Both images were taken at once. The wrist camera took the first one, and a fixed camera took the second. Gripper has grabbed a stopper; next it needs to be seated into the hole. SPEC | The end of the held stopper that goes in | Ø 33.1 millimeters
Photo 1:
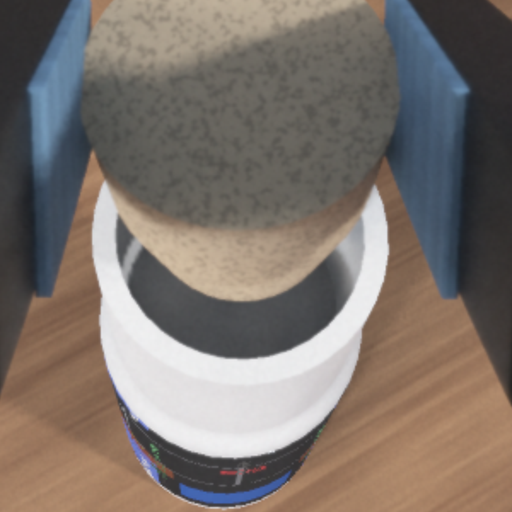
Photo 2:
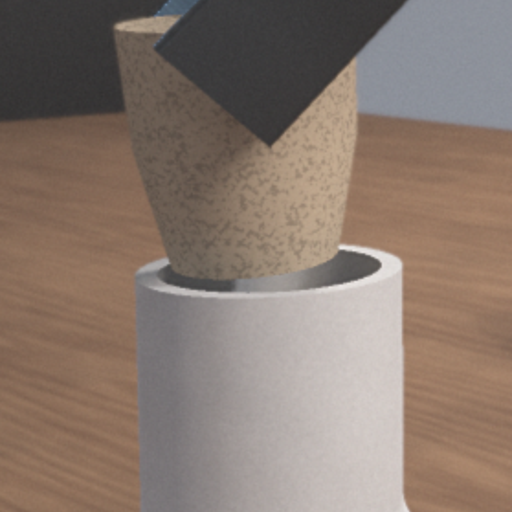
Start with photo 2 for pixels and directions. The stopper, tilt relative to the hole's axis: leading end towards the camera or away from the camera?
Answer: away
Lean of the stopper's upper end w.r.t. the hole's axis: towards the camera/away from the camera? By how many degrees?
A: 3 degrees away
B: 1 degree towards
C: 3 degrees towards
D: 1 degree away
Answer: C
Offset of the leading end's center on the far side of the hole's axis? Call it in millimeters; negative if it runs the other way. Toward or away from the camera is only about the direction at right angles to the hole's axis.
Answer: 0
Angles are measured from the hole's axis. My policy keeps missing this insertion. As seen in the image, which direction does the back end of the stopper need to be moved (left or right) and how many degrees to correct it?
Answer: Right, 3 degrees
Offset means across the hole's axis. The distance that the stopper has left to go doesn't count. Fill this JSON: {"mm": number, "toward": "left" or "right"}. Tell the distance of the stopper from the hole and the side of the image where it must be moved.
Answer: {"mm": 2, "toward": "right"}
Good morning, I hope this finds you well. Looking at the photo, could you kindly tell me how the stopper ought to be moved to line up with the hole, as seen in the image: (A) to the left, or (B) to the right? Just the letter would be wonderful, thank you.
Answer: B
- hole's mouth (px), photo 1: [240, 231]
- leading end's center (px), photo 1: [241, 210]
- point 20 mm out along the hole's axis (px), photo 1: [245, 180]
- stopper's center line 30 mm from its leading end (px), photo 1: [238, 108]
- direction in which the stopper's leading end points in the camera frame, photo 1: [0.04, 0.55, 0.83]
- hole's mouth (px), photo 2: [271, 268]
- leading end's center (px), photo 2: [255, 256]
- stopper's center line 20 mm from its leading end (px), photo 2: [246, 131]
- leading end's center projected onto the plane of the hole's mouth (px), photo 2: [256, 269]
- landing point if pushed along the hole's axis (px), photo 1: [240, 215]
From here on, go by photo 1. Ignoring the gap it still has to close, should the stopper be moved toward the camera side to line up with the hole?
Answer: Yes
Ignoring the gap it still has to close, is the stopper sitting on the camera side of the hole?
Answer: No
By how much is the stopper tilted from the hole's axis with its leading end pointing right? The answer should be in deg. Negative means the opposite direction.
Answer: 3
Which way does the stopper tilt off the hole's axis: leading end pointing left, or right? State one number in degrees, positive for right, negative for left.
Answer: 3
